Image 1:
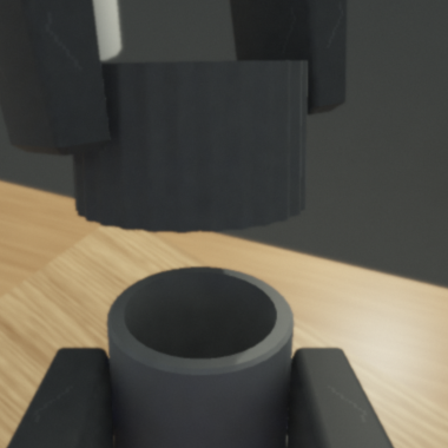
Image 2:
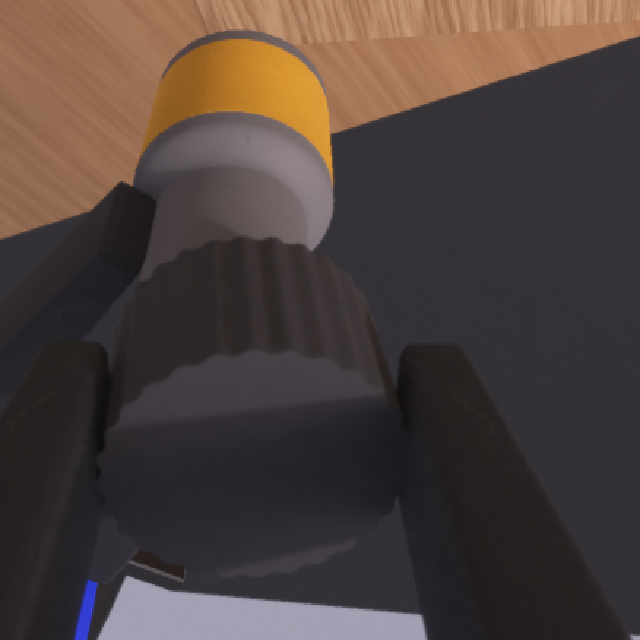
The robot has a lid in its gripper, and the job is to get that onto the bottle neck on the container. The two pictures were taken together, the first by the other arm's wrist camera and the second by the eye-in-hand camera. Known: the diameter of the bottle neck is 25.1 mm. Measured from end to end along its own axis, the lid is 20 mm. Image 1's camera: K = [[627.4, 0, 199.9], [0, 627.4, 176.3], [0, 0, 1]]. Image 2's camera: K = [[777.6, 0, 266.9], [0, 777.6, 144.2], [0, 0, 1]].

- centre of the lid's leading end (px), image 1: (191, 203)
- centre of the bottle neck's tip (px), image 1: (200, 310)
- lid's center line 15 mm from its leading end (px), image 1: (189, 97)
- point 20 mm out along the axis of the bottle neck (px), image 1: (200, 172)
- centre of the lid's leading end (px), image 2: (246, 345)
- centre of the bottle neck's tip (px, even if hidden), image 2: (221, 317)
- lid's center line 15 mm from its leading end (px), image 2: (253, 438)
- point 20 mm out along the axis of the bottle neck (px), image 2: (209, 442)
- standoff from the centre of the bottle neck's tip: 11.7 mm
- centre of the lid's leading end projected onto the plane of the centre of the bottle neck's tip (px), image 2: (250, 277)
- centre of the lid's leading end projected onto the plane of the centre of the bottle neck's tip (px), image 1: (191, 275)
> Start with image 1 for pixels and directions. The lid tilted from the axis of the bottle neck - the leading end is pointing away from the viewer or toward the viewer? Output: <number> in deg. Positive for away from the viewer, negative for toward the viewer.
-12
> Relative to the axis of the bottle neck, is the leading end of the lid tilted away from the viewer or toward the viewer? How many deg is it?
toward, 12°
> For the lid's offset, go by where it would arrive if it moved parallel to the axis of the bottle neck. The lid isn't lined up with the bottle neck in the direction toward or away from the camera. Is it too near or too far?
Too far
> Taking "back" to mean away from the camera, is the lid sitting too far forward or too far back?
too far back
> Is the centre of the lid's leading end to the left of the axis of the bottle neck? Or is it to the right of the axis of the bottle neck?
left
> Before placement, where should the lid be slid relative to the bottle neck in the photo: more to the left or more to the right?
It should be slid more to the right.
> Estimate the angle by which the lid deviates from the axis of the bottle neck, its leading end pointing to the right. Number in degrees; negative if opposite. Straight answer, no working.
1
